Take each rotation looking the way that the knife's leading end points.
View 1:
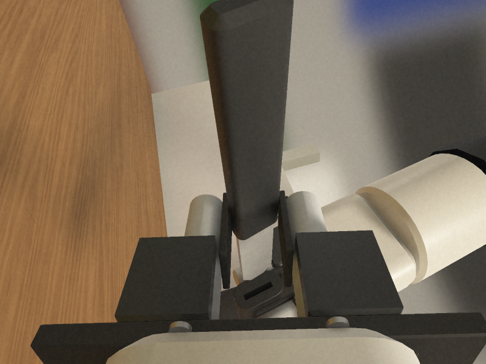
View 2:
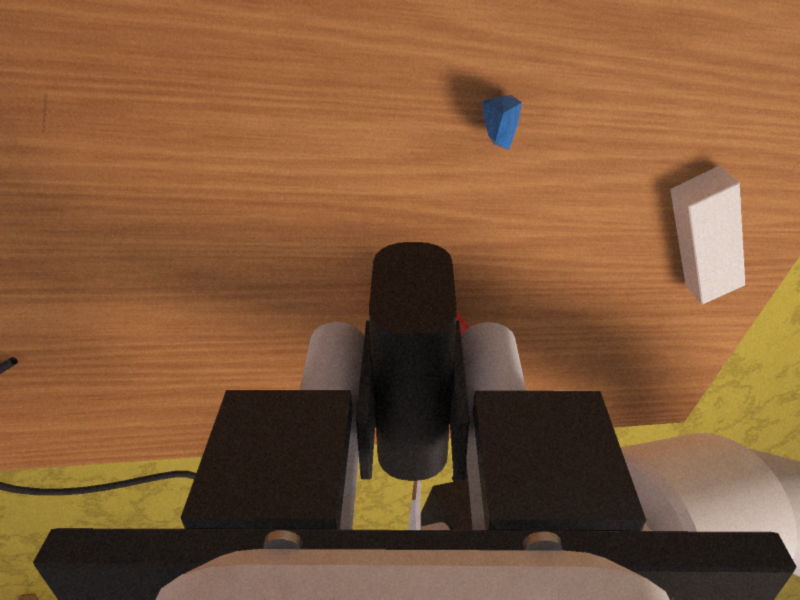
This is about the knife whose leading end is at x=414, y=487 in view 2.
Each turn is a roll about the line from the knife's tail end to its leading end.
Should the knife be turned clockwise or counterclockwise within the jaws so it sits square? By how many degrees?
30.7° clockwise
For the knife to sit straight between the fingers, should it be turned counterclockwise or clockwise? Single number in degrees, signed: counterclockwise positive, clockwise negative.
-30.7
